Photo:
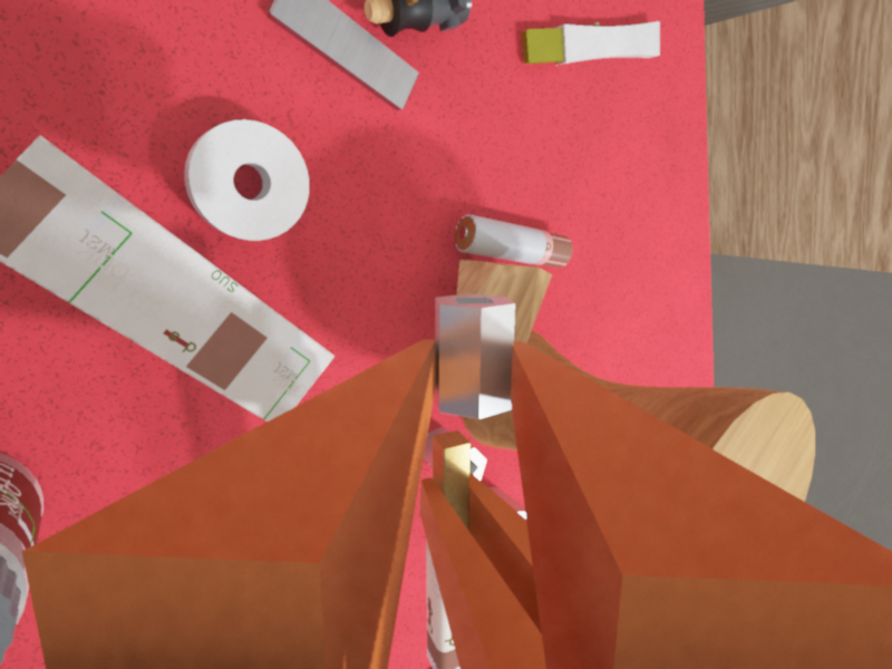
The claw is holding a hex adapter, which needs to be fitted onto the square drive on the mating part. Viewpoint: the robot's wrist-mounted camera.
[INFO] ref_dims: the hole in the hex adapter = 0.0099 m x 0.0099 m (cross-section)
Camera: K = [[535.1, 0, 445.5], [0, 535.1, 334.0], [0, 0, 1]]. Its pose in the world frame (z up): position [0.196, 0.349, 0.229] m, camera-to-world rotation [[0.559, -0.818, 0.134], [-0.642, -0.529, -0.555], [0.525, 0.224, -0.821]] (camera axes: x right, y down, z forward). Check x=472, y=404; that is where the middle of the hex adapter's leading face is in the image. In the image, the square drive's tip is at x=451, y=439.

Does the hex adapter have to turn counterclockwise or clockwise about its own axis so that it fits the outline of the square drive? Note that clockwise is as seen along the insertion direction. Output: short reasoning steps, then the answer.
Across its leading end, its midline runs from x=437, y=405 to x=506, y=402
Matched to the square drive, that would run from x=440, y=409 to x=502, y=399
So it's rolled about 18° clockwise
Answer: counterclockwise
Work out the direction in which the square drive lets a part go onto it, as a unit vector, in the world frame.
[-0.74, -0.67, -0.05]
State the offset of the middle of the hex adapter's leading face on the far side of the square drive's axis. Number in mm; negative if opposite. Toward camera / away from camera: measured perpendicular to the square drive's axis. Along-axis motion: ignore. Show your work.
Leading end at x=472, y=404, square drive at x=451, y=439
Gap along the axis ≈ 18.2 mm
Pushed straight on, it lands at x=471, y=459
Its miss has a component of 19.4 px closer to the camera
Scale that way ≈ 1.67 px/mm
Offset = 19.4 / 1.67 = 11.6 mm
Answer: -11.6
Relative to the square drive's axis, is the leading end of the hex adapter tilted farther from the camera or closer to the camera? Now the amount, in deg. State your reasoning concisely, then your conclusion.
If it were straight, the hex adapter would be seen about 64° from end-on
It's seen about 69° from end-on
Its back end leans 69 - 64 = 5° farther from the camera, so its leading end points closer to the camera
Answer: 5° closer
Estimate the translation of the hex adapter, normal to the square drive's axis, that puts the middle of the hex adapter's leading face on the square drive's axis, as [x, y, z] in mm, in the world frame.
[1.3, -0.5, -13.1]
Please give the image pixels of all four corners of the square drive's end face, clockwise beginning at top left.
x=431, y=435, x=458, y=430, x=471, y=443, x=443, y=449
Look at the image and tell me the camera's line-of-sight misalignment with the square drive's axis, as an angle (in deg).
61
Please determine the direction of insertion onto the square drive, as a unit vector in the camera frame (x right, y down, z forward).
[0.00, 0.95, 0.31]
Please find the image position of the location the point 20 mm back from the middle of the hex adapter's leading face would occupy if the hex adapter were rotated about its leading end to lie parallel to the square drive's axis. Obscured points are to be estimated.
x=473, y=338
